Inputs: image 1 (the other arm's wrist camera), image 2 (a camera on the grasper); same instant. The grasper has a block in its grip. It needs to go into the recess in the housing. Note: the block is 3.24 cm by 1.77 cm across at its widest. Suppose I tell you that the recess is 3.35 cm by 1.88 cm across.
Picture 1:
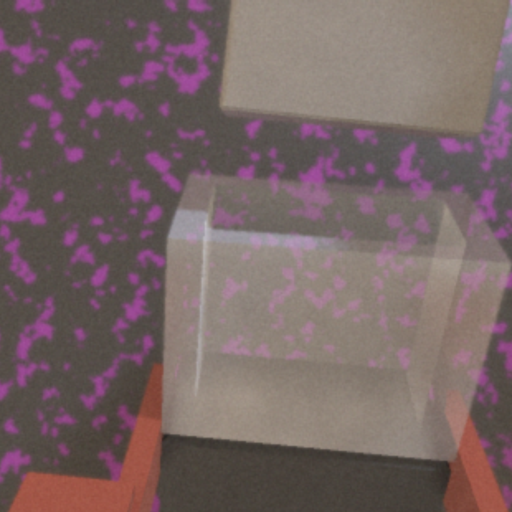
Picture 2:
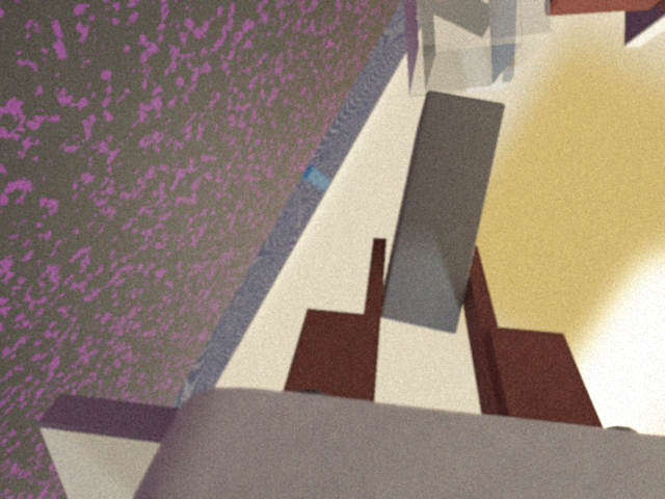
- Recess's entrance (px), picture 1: x=330, y=213
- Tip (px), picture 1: x=341, y=125
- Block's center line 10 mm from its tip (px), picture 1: x=355, y=43
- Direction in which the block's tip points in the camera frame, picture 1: [-0.10, 0.95, 0.30]
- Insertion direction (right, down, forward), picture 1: [-0.03, 0.84, 0.54]
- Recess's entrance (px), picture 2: x=467, y=70
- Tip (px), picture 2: x=455, y=115
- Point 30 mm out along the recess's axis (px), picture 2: x=473, y=189
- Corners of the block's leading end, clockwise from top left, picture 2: x=428, y=90, x=504, y=103, x=477, y=135, x=418, y=125
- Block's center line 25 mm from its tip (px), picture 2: x=435, y=211
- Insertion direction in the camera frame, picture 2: [-0.06, -1.00, -0.04]
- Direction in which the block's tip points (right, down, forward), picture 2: [0.20, -0.98, -0.02]
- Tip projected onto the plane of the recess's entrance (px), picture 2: x=453, y=72
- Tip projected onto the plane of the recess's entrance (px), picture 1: x=330, y=205

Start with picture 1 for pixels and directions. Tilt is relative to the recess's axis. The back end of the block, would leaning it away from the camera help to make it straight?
No

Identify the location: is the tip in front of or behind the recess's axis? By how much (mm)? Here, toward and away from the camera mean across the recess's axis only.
Behind, 3 mm

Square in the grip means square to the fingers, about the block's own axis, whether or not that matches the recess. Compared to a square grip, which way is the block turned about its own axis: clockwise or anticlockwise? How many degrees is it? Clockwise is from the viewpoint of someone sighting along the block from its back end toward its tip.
Clockwise, 0.1 degrees

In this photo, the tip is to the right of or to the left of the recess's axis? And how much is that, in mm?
0 mm

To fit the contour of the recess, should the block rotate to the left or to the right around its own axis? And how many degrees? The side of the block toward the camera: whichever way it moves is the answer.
Right, 0.1 degrees

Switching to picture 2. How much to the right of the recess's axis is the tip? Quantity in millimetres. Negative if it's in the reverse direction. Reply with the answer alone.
-3

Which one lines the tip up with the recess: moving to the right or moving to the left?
Right
